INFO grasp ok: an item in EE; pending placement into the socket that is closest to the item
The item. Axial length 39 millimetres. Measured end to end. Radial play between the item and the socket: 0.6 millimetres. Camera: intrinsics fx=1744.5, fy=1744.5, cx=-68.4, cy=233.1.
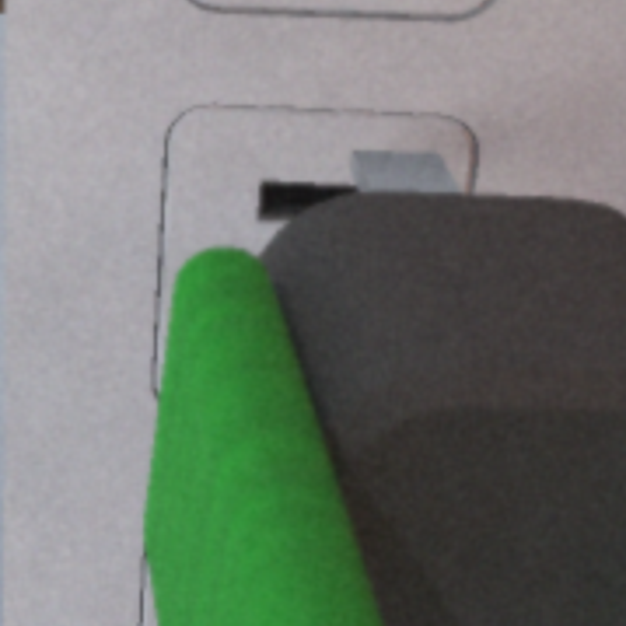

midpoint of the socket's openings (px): (307, 276)
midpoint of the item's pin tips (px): (378, 235)
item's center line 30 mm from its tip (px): (490, 483)
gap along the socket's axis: 2.1 mm
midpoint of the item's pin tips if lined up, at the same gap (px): (308, 290)
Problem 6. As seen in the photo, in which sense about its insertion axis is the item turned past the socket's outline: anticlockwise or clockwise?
clockwise
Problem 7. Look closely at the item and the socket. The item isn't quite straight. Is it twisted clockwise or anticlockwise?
clockwise
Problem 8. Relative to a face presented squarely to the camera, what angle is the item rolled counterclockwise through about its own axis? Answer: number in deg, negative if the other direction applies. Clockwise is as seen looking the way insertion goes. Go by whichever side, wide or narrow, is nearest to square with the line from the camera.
-30
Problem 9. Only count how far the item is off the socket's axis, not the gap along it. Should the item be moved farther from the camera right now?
Yes
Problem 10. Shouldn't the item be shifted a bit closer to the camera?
No
